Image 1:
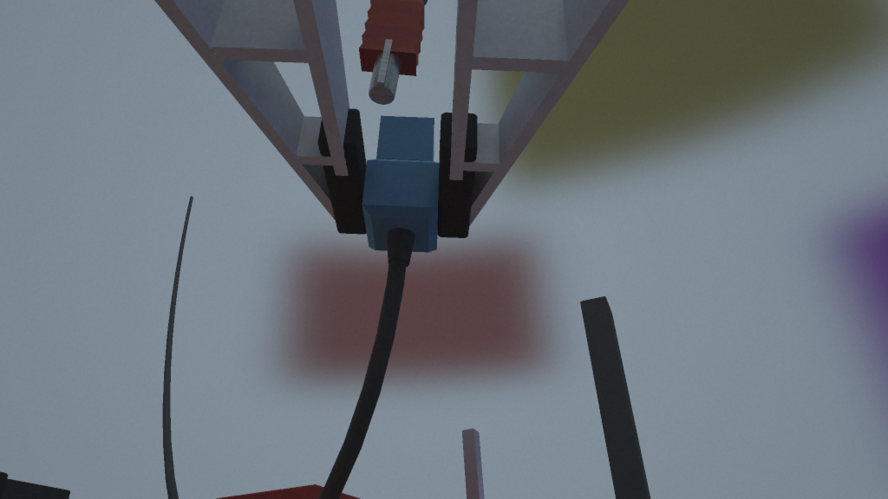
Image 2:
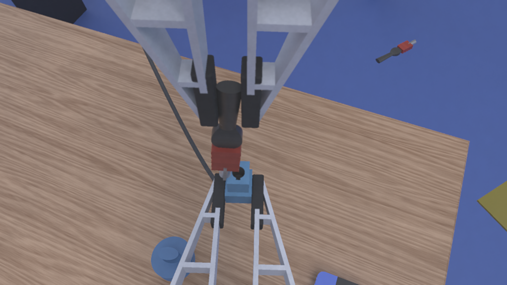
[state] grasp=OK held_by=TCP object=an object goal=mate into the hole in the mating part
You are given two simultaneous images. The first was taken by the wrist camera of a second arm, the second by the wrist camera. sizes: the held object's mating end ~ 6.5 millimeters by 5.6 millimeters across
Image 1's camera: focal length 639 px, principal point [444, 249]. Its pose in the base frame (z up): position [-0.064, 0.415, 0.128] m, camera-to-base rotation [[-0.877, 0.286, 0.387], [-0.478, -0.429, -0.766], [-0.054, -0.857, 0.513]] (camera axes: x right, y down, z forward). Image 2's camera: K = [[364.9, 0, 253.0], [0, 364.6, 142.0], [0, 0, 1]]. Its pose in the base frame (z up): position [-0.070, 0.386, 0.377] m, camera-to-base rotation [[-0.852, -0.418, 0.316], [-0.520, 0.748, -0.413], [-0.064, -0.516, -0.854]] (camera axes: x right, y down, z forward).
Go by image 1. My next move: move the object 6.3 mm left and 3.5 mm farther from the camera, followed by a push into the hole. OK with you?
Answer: No. That move goes the wrong way. Swing the object's rear end 4° left, pivoting on its tip. Shift the object 6.3 mm right and 3.5 mm farther from the camera. Then push it straight in.
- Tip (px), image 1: [381, 95]
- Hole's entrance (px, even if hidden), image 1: [408, 136]
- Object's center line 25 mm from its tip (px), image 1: [397, 14]
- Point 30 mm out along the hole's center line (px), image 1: [416, 35]
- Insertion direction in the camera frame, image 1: [-0.03, 0.87, -0.49]
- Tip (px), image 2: [225, 173]
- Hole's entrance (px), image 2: [238, 172]
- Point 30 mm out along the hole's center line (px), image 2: [237, 142]
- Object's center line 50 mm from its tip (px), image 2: [228, 113]
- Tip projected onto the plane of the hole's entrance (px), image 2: [225, 179]
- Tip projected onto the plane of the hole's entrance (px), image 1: [378, 122]
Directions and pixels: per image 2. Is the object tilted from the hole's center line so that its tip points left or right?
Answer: Left
